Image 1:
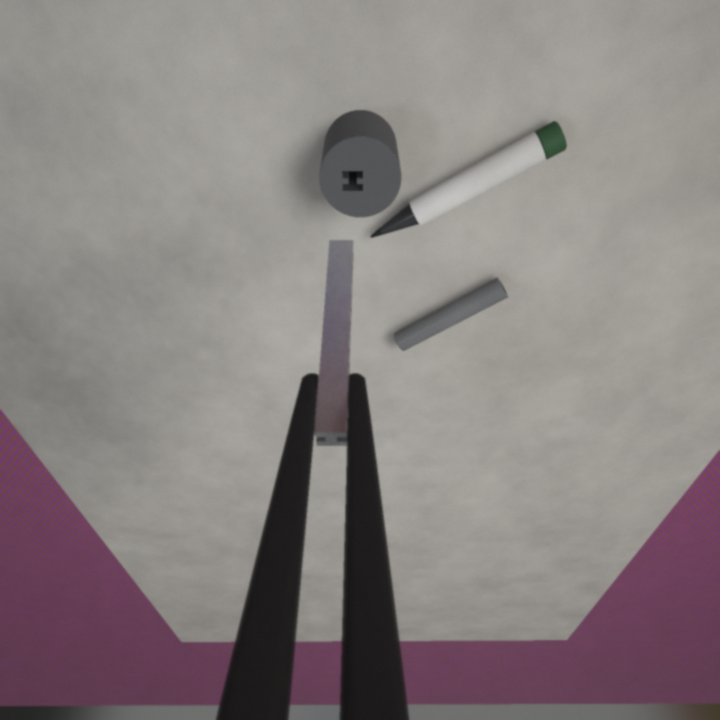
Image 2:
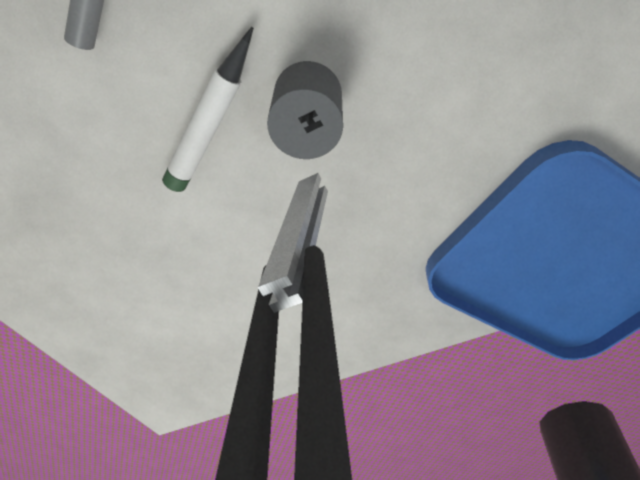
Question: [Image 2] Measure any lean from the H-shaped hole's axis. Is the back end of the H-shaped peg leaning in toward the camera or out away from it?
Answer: toward

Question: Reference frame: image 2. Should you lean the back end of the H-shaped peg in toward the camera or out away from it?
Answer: away

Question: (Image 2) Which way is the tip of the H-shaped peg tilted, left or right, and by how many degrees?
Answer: Right, 6 degrees

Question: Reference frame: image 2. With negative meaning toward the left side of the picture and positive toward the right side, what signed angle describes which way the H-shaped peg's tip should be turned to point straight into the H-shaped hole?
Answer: -6°

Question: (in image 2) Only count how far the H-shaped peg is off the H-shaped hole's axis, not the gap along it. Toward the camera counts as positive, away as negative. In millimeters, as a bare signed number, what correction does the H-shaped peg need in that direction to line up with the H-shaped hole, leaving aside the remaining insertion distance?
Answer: -2.1

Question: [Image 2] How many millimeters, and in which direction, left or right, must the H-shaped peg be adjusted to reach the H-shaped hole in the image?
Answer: 3.2 mm, left
